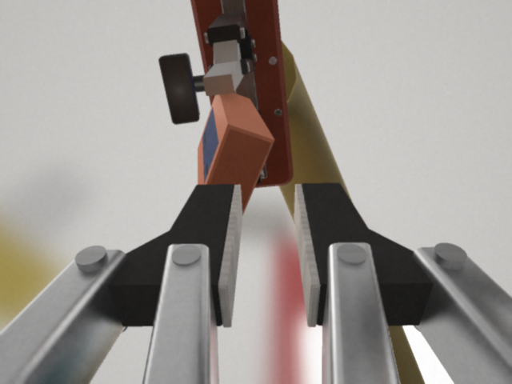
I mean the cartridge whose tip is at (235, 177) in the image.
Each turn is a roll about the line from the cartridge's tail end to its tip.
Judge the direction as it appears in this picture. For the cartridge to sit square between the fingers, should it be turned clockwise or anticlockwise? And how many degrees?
Anticlockwise, 29°
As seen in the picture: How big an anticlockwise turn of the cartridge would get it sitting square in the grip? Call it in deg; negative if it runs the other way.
+29
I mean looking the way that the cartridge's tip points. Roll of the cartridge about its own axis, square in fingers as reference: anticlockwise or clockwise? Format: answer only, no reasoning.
Anticlockwise
